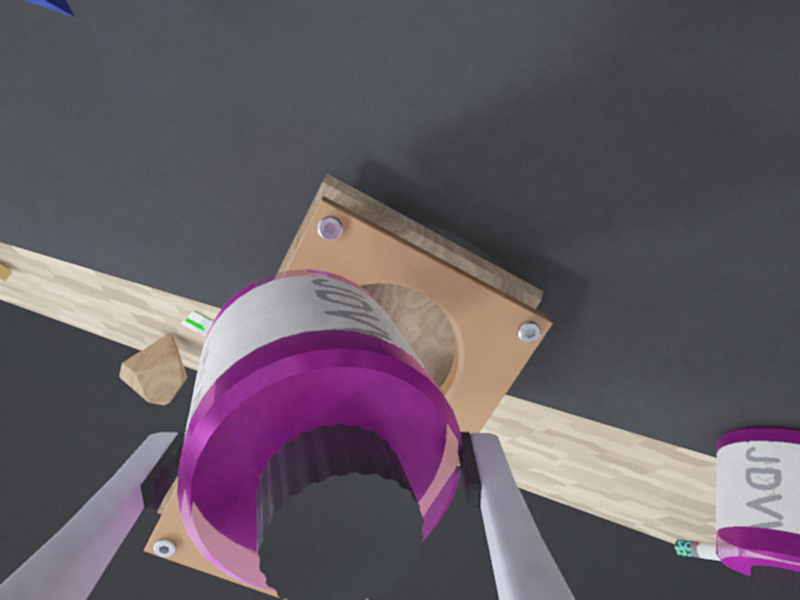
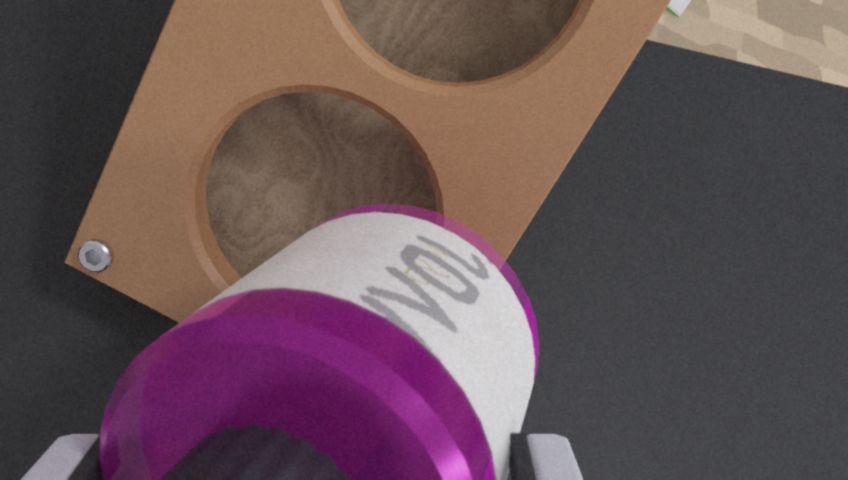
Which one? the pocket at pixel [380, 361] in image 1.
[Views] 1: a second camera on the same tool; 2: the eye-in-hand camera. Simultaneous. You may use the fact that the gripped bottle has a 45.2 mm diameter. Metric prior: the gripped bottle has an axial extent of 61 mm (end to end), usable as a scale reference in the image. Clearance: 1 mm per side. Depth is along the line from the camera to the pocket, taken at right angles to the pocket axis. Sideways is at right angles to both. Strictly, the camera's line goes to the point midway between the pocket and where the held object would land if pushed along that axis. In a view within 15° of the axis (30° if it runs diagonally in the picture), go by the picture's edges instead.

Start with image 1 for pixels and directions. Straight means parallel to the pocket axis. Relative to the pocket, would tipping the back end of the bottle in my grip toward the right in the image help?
No

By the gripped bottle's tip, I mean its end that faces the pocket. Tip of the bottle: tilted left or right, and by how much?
Left by 11°

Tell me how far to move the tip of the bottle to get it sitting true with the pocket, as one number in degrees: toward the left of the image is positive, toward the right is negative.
-11°

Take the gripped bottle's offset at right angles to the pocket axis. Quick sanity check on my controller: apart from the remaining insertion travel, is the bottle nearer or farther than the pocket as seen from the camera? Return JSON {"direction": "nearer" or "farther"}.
{"direction": "nearer"}

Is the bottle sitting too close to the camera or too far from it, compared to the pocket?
Too close

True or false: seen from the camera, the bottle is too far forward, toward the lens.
True

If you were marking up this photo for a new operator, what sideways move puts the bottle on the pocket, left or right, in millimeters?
Right, 20.5 mm
